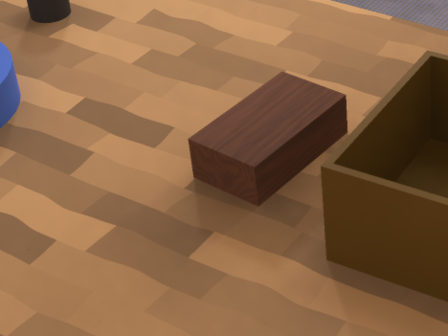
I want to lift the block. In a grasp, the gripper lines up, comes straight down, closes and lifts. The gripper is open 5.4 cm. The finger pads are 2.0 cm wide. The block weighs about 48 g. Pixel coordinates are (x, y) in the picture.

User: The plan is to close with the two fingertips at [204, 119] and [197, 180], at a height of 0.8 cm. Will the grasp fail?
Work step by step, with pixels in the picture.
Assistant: Way in: clear.
The fingers overlap it by 1.7 cm from their tips.
They meet a corner or a slope.
That's too steep for friction to hold.
Answer: Yes.
